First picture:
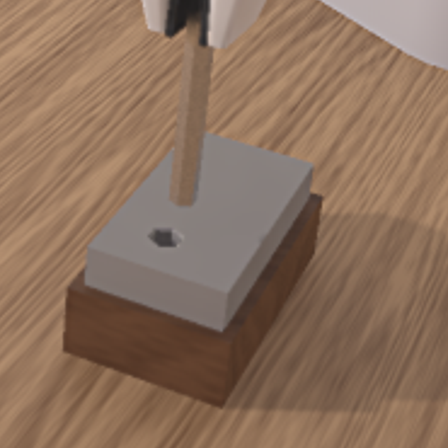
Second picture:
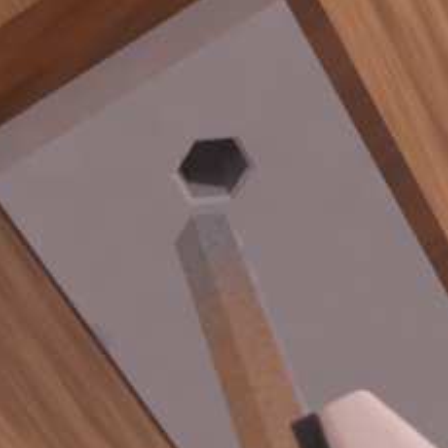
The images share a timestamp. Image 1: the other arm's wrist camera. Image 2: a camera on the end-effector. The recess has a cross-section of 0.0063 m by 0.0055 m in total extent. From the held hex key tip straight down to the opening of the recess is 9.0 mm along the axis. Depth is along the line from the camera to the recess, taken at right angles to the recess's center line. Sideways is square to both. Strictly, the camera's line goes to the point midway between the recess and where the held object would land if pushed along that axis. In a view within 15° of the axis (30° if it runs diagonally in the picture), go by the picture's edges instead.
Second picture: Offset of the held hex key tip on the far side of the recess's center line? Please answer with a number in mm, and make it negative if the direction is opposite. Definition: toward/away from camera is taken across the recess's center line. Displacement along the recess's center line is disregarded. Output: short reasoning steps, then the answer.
The second picture: tip at (206, 237), recess at (213, 170)
The first picture: tip at (182, 200), recess at (166, 236)
Let g be the gap along the axis, d the offset away from the second picture's camera, and s the offset to the right in the second picture
s ≈ -2.4 mm
In the second picture it looks 4.9 mm out along the axis: 0.48 g + 0.88 d + 0.02 s = 4.9
In the first picture it looks 7.0 mm out along the axis: 0.82 g + 0.49 d + 0.28 s = 7.0
Solving: g = 8.9 mm, d = 0.8 mm
Answer: 0.8
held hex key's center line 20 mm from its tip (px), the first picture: (192, 109)
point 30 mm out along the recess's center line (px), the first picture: (180, 101)
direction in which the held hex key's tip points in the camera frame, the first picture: [-0.08, 0.91, 0.42]
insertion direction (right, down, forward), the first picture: [-0.08, 0.91, 0.42]
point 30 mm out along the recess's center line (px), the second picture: (286, 358)
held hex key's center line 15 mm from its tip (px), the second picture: (240, 333)
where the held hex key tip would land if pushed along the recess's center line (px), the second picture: (188, 187)
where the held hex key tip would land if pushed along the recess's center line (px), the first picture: (178, 240)
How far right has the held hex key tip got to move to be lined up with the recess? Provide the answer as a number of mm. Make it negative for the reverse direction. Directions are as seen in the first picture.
-2.4
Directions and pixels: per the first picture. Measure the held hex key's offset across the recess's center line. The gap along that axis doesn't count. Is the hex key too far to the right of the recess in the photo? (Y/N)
Y
